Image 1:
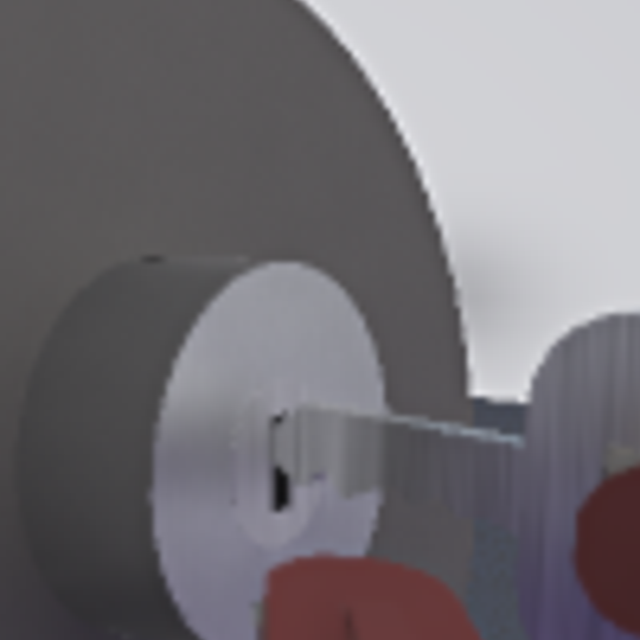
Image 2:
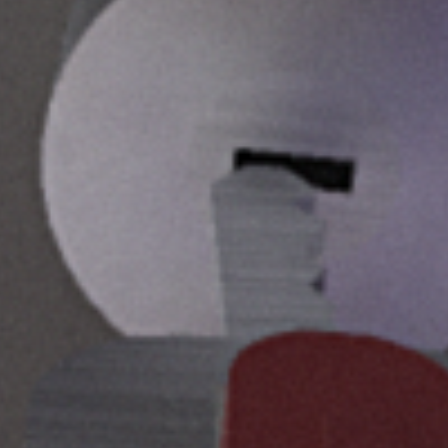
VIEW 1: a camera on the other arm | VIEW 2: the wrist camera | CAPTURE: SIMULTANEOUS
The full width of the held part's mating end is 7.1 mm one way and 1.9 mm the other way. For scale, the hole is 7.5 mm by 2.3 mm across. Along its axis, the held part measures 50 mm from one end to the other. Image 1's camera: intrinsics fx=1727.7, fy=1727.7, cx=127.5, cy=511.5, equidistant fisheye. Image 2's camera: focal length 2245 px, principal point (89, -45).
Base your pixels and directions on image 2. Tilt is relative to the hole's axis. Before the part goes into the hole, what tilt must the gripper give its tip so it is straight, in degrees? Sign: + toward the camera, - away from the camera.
-2°

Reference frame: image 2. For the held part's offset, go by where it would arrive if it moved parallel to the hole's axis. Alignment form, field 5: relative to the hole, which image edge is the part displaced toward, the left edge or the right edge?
Left edge

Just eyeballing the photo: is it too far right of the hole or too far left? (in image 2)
It's too far left.

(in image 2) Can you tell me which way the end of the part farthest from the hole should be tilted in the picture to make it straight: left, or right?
Left

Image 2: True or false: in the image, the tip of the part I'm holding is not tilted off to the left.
False

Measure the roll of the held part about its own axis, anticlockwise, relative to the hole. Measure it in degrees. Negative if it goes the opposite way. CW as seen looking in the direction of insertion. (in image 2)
2

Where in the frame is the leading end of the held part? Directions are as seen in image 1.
(276, 442)

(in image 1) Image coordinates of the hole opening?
(280, 462)

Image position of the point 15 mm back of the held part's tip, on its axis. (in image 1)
(443, 475)

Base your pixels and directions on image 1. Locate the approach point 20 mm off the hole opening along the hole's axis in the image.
(508, 491)

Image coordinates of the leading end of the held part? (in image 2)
(263, 180)

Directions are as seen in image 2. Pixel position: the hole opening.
(293, 170)

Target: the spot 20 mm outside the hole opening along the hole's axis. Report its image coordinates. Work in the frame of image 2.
(302, 324)

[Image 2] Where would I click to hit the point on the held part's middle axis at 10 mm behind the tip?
(276, 256)

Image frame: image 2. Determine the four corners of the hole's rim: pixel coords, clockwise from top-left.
(234, 147), (357, 160), (352, 194), (230, 181)

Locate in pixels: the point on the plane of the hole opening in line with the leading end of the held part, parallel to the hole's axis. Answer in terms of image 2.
(263, 178)

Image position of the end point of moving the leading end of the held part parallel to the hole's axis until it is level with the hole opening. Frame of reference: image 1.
(274, 441)
